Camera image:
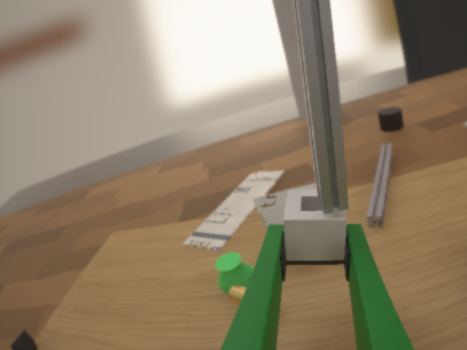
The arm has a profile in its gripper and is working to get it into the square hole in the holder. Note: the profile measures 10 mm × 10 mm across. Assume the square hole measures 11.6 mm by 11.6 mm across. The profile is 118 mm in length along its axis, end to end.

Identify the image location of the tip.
[333, 204]
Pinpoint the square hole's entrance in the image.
[314, 203]
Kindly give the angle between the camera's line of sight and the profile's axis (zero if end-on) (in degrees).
54
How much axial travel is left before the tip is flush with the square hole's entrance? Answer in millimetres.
1 mm
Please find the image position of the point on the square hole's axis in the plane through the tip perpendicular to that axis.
[314, 200]
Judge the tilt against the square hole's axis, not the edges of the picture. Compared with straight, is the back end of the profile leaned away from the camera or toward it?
Toward the camera
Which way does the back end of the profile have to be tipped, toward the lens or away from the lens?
Away from the lens
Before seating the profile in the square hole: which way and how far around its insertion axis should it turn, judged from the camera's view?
clockwise 12°
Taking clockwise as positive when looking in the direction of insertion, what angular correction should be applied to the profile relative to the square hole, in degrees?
12°
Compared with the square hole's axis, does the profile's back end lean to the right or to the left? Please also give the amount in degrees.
6° left
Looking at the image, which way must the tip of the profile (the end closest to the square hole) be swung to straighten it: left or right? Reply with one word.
left
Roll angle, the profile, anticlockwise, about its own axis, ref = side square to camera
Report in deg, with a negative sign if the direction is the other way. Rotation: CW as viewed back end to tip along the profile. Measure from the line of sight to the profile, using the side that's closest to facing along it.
12
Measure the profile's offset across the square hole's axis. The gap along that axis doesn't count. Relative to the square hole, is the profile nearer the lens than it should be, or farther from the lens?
Nearer
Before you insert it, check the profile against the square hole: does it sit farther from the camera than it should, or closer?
Closer
